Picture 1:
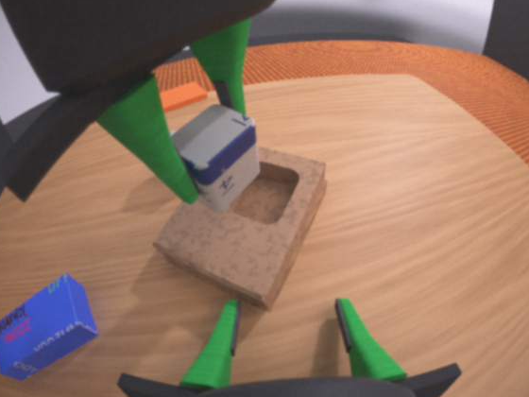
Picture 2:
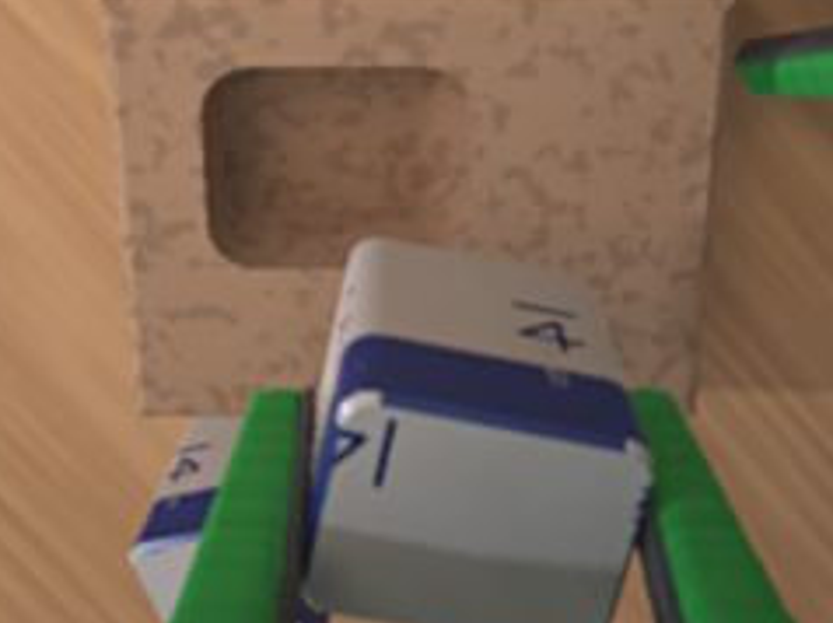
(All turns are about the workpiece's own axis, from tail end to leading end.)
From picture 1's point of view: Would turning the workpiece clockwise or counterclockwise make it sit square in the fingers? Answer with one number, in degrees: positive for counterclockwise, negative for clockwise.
12
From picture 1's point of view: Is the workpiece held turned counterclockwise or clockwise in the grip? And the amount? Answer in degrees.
12° clockwise
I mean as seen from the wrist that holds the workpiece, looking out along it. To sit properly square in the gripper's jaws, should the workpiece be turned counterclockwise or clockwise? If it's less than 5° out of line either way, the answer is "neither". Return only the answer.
counterclockwise
